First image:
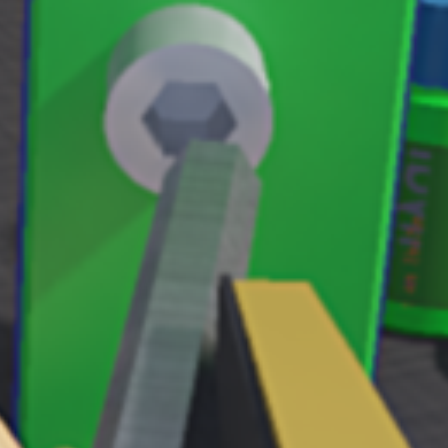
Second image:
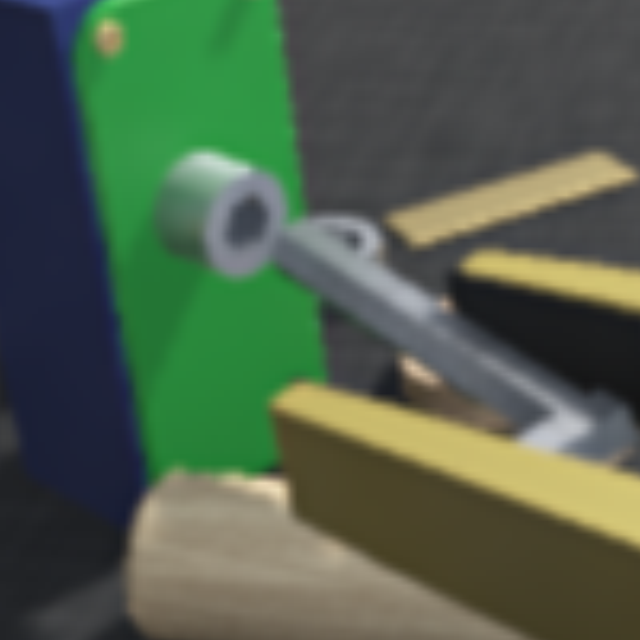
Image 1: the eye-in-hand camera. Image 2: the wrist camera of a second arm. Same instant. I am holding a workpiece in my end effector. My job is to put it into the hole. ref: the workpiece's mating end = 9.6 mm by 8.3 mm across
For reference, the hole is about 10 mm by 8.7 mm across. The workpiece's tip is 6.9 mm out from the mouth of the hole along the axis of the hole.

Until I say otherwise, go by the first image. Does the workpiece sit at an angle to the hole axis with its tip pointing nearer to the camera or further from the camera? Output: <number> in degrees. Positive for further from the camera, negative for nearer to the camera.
-5.3

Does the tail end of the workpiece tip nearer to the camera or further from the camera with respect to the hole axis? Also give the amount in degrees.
Further, 5.3 degrees

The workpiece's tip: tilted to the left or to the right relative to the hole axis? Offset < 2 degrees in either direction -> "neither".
Right

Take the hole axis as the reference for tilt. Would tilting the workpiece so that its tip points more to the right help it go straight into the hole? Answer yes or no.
no

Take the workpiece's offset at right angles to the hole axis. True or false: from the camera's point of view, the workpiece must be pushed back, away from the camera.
False

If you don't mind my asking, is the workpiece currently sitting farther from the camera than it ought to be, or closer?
farther

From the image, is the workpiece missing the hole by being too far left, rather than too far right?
No

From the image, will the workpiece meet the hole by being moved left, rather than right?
Yes
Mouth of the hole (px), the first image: (188, 122)
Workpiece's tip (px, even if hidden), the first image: (213, 175)
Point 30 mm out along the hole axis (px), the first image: (198, 250)
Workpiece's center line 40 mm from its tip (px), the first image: (160, 422)
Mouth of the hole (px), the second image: (247, 224)
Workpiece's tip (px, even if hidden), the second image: (291, 245)
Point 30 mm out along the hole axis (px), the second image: (387, 273)
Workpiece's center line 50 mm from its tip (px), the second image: (513, 391)
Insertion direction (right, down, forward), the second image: [-0.73, -0.20, 0.65]
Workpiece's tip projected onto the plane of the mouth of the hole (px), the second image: (260, 234)
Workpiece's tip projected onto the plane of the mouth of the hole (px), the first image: (210, 149)

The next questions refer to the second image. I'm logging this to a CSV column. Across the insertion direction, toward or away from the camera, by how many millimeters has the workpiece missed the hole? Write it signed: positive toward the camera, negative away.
-4
